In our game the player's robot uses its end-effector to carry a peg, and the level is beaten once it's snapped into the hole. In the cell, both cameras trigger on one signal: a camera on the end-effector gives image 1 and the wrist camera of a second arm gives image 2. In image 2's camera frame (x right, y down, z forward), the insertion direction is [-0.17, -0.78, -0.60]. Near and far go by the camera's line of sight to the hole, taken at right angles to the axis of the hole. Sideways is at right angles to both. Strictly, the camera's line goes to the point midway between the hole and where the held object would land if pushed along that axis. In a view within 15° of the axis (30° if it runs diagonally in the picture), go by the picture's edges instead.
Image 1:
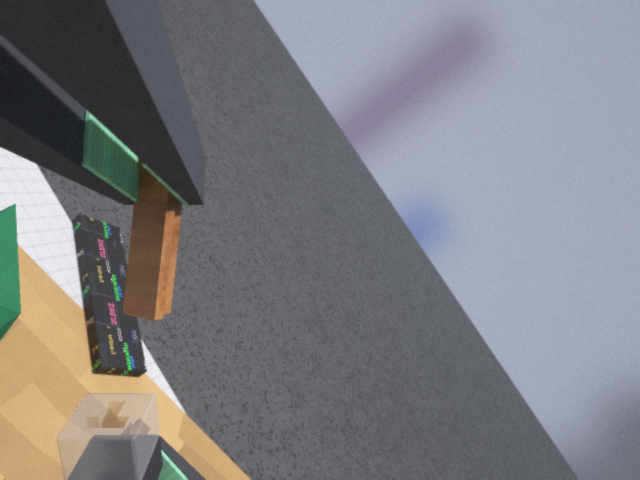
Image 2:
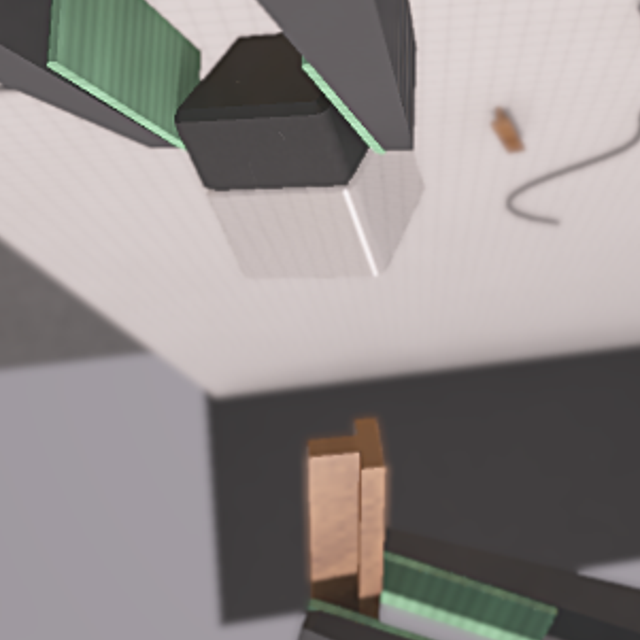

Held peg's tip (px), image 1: (152, 315)
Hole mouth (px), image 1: (109, 414)
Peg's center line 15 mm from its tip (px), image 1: (158, 253)
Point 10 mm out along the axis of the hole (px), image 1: (104, 379)
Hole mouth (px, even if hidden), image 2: (337, 231)
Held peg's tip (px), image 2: (344, 443)
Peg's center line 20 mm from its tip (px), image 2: (344, 545)
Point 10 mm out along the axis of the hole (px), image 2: (360, 291)
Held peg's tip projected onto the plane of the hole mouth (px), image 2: (279, 296)
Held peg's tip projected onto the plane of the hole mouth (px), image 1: (161, 406)
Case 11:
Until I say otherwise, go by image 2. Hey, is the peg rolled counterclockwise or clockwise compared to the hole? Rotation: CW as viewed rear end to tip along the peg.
Clockwise
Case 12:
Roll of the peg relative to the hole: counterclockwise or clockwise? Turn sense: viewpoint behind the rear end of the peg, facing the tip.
Clockwise
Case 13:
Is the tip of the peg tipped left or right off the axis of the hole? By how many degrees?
17° right
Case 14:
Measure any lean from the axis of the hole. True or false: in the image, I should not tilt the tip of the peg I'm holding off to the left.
False
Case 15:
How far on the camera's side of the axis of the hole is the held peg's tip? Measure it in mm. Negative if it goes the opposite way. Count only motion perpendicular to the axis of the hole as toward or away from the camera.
8.5
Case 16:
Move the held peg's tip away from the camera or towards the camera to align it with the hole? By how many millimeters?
8.5 mm away
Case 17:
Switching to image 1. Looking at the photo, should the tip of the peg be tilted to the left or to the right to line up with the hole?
To the right.
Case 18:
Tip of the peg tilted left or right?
Left
